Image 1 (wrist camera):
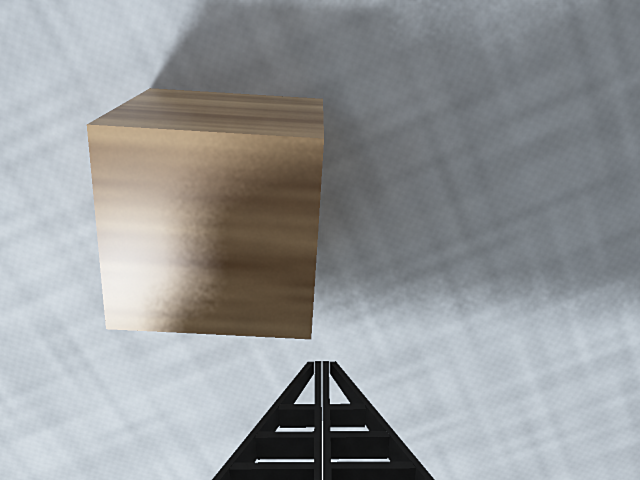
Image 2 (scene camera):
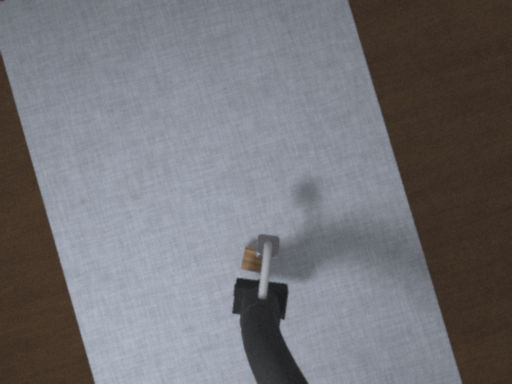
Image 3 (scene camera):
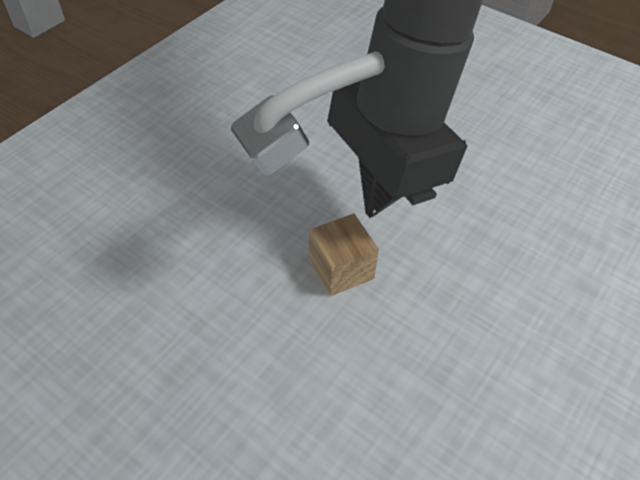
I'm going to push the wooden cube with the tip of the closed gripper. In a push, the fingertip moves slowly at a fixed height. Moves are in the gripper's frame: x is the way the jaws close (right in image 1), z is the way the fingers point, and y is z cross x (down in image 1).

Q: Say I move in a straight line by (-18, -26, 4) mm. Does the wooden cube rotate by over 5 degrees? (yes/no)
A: no
